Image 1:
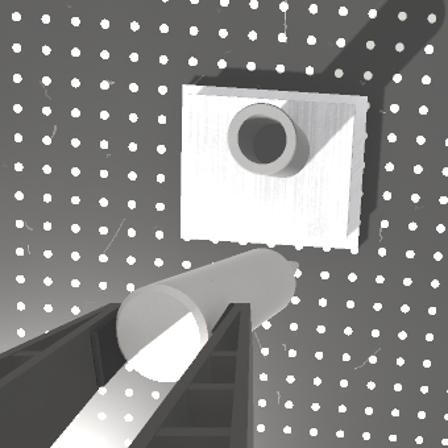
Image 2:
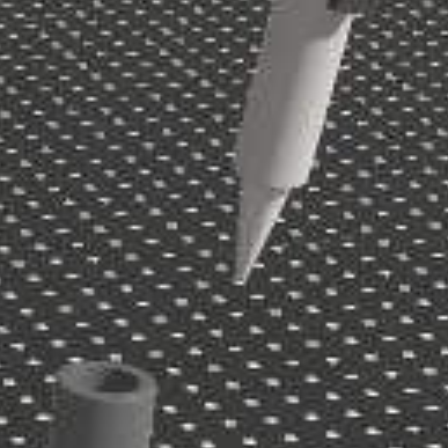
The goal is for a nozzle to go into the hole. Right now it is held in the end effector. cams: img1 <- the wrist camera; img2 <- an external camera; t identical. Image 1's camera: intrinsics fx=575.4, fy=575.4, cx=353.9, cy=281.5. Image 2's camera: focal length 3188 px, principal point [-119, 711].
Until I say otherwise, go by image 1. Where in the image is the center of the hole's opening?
[262, 139]

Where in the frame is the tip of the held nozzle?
[295, 265]

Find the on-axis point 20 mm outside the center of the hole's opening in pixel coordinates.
[250, 132]

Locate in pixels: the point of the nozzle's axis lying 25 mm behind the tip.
[266, 280]

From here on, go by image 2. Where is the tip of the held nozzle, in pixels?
[240, 279]

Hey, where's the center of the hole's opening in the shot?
[105, 379]

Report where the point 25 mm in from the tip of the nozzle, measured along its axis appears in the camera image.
[267, 178]

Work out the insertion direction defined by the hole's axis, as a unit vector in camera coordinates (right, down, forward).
[-0.07, 0.88, 0.47]

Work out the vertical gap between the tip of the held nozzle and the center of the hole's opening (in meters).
0.0152

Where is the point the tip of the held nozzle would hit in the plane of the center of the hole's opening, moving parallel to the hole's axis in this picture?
[231, 344]

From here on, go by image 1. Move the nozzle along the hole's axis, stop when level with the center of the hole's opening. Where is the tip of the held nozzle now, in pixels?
[300, 259]

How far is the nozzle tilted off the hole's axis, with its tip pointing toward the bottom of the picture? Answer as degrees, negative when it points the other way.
-1.2

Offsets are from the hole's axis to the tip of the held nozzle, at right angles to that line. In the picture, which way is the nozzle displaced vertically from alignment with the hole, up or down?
Down

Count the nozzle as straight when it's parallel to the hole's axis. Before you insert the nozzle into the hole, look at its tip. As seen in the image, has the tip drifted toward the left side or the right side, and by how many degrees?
The right side, 10.6 degrees

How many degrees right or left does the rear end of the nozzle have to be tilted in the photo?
10.6° right.
